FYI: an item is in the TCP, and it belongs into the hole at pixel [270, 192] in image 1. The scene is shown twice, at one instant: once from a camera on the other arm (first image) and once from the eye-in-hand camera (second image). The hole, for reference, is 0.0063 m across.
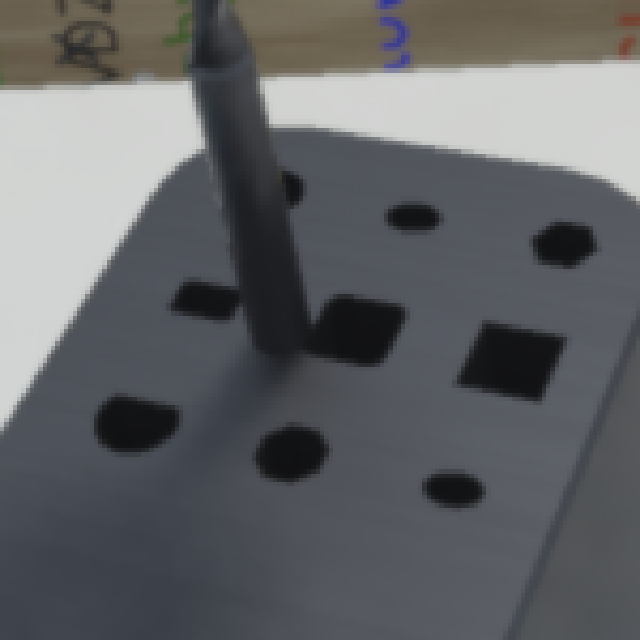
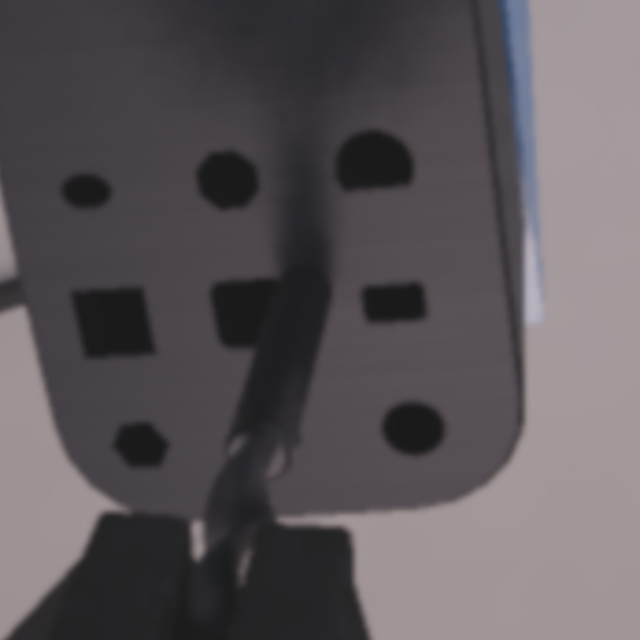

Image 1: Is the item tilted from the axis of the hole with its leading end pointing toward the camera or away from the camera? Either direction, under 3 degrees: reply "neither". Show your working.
If it were straight, the item would be seen about 45° from end-on
It's seen about 45° from end-on
Its rear end leans 45 - 45 = 0°
Final answer: neither

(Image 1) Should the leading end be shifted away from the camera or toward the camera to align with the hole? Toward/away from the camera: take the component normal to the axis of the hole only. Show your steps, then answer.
Image 1: leading end at (282, 336), hole at (270, 192)
Image 2: leading end at (305, 288), hole at (413, 428)
Let g be the gap along the axis, d the offset away from image 1's camera, and s the offset to the right in image 1
s ≈ -1.7 mm
In image 1 it looks -11.8 mm out along the axis: 0.75 g + 0.67 d = -11.8
In image 2 it looks -11.7 mm across the axis (right is positive): 0.72 d - 0.7 s = -11.7
Solving: g = 0.3 mm, d = -17.9 mm
Final answer: Away

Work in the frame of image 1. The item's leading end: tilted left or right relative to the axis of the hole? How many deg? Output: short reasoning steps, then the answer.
Leading end at (282, 336)
30 mm back along its center line: (220, 61)
If it were straight, that would be at (220, 61)
The difference has a component of 0.0 px right
At about 13.19 px/mm, that's 0.0 / 13.19 = 0.0 mm
Its rear end leans asin(0.0 / 30) = 0° that way
Final answer: 0 degrees

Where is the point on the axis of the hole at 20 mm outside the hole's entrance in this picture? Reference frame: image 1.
(232, 19)

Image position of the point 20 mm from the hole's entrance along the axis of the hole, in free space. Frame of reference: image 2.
(399, 542)

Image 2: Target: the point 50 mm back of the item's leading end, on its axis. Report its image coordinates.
(216, 598)

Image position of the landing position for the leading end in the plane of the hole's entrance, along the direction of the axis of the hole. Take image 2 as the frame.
(305, 287)

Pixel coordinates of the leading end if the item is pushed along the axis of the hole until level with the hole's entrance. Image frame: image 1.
(282, 337)
